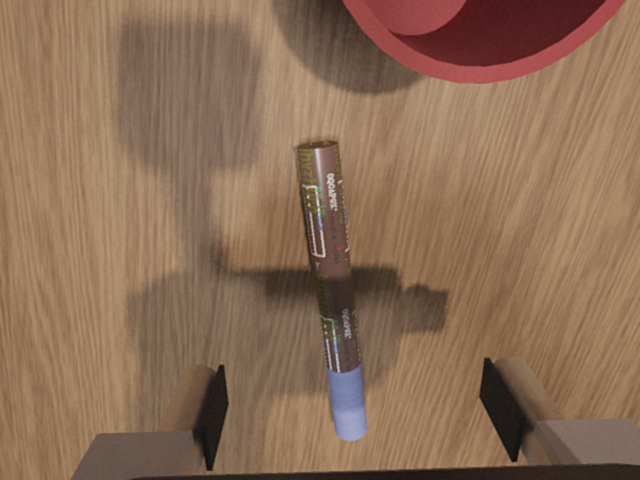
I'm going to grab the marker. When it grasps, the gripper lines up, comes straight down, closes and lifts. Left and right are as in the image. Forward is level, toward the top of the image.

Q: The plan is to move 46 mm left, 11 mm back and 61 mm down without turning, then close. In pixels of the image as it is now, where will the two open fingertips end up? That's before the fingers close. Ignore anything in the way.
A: (148, 311) and (323, 307)

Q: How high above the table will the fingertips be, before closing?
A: 9 mm

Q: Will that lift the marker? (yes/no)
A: no

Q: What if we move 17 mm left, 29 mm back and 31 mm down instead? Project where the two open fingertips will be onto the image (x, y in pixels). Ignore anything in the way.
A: (202, 390) and (398, 385)

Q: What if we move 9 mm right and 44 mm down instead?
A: (269, 308) and (463, 303)
